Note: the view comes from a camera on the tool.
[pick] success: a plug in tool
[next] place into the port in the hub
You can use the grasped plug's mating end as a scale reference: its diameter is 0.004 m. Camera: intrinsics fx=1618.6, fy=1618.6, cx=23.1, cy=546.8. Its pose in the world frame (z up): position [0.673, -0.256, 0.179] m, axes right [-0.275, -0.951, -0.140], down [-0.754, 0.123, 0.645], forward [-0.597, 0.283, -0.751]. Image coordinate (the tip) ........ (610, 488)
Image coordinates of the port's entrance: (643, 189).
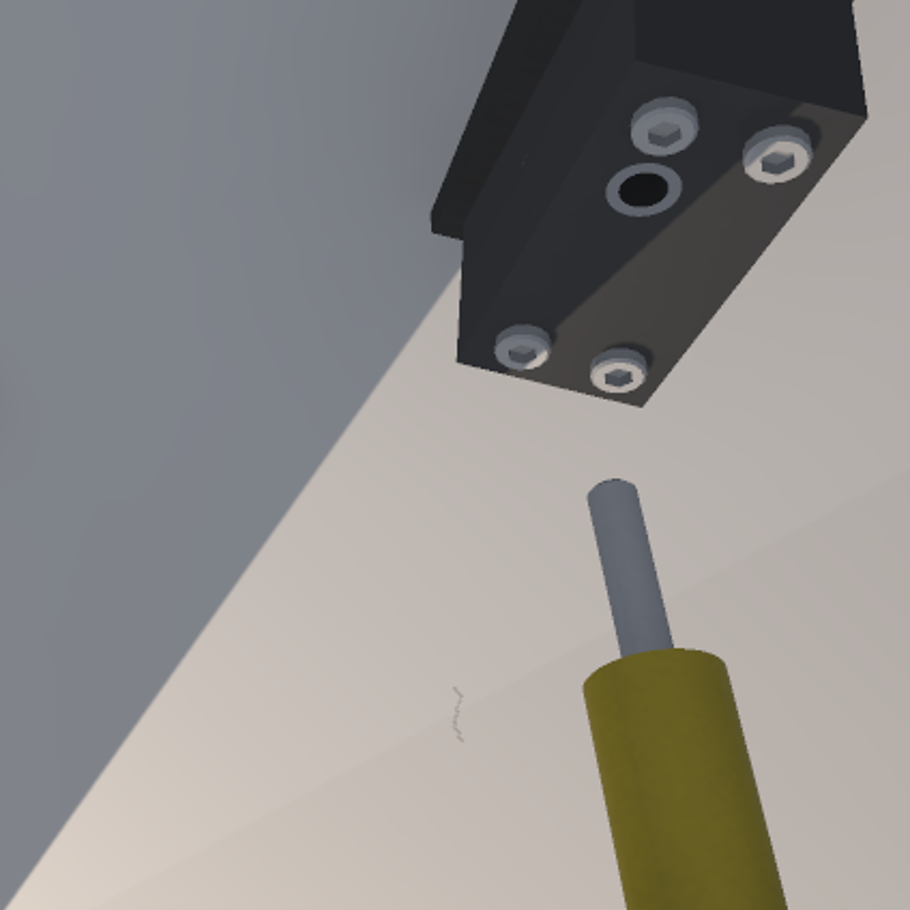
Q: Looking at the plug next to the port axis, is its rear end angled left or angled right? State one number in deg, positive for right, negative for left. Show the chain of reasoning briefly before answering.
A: Tip at (610, 488)
30 mm back along its center line: (686, 825)
If it were straight, that would be at (614, 813)
The difference has a component of 72.5 px right
At about 14.48 px/mm, that's 72.5 / 14.48 = 5.0 mm
Its rear end leans asin(5.0 / 30) = 10° that way, so its tip points left
=> 10
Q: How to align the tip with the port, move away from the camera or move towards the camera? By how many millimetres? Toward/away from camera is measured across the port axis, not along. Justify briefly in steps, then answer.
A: Tip at (610, 488), port at (643, 189)
Gap along the axis ≈ 34.5 mm
Pushed straight in, it lands at (607, 198)
Its miss has a component of 5.3 px away from the camera
Scale that way ≈ 7.78 px/mm
Offset = 5.3 / 7.78 = 0.7 mm
=> towards, 0.7 mm
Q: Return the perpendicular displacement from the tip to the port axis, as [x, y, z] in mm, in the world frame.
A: [0.6, -3.2, 0.6]
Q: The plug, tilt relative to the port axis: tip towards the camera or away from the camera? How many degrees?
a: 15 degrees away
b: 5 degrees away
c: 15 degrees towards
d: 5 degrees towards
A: d
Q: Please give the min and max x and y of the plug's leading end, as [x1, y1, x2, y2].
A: [593, 478, 627, 497]
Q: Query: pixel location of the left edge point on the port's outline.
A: (618, 192)
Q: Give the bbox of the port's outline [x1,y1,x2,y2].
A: [618, 172, 668, 207]
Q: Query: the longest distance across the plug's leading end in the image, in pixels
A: 35 px
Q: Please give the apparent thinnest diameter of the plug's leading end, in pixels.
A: 17 px
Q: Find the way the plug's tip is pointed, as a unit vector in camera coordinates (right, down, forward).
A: [0.00, -0.85, 0.52]
